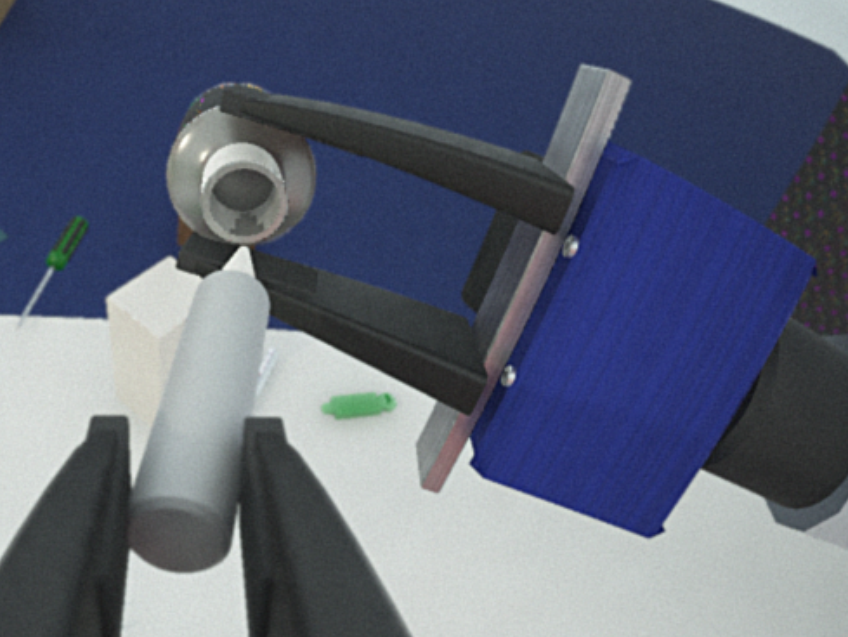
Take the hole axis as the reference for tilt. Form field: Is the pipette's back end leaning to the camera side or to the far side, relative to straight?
The back end leans 8° to the far side.

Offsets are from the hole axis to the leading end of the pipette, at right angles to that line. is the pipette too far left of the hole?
yes

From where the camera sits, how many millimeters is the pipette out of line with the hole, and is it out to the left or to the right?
1.1 mm, to the left

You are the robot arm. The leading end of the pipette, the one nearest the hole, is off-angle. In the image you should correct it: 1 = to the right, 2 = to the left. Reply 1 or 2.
2

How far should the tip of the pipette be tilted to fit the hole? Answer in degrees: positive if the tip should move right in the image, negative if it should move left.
-8°

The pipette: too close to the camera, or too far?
Too far

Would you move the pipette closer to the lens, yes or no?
Yes
